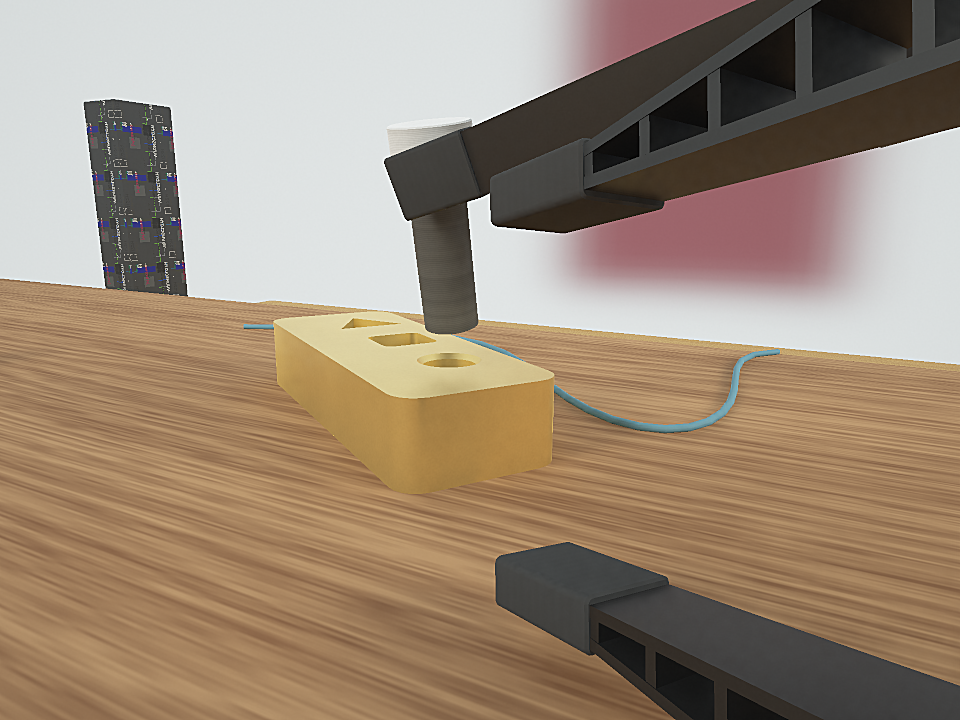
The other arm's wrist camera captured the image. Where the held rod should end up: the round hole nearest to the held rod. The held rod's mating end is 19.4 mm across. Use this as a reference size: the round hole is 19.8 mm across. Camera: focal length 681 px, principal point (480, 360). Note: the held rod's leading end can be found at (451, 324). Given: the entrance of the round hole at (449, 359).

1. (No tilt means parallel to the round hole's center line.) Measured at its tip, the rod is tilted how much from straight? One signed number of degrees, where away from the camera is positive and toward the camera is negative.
+11°
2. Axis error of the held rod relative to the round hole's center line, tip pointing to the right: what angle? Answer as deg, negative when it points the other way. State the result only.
6
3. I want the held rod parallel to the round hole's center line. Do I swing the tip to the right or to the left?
Left
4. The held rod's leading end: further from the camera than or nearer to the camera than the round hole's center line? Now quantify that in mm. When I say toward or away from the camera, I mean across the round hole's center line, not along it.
Nearer, 0.6 mm
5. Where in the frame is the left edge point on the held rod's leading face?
(425, 327)
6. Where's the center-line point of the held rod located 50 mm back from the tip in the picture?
(435, 183)
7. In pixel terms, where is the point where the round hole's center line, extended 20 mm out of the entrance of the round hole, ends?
(449, 305)
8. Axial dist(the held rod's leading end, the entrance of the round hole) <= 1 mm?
No
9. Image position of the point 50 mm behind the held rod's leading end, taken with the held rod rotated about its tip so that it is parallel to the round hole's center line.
(451, 181)
